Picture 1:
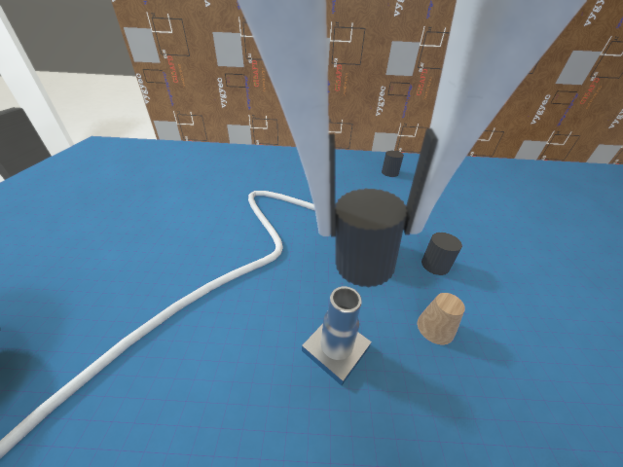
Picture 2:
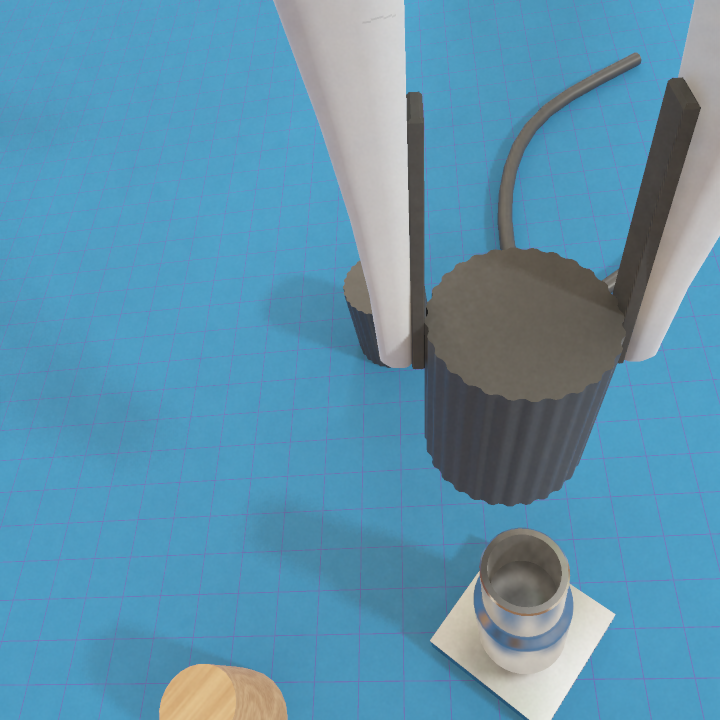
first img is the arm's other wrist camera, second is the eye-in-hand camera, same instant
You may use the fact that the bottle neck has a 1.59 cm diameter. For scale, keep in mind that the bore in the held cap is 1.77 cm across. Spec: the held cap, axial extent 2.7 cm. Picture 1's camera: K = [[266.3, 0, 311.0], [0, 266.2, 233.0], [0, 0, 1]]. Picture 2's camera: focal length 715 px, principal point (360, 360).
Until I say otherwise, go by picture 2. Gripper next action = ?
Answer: Tilt the held cap's top 6° left and 3° toward the camera, pivoting on its leading end. Shift the held cap 3.5 mm right and 9.2 mm toward the camera. Then slide it straight on.
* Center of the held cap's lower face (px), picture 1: (364, 263)
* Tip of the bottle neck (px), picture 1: (345, 298)
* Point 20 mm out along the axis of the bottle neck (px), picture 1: (351, 271)
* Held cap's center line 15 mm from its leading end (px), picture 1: (367, 234)
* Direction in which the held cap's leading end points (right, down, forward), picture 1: [0.07, 0.75, 0.66]
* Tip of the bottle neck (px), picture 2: (524, 569)
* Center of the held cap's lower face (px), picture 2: (502, 434)
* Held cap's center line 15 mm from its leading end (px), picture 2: (512, 376)
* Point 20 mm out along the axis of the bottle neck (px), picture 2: (525, 531)
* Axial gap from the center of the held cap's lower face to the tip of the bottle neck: 34.8 mm
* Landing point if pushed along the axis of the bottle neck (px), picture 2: (504, 519)
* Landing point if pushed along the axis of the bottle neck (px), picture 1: (352, 315)
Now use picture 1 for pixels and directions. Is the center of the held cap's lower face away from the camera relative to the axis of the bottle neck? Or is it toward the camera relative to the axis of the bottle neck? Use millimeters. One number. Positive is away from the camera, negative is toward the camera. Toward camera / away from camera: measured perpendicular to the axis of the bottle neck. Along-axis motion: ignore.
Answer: -8.6
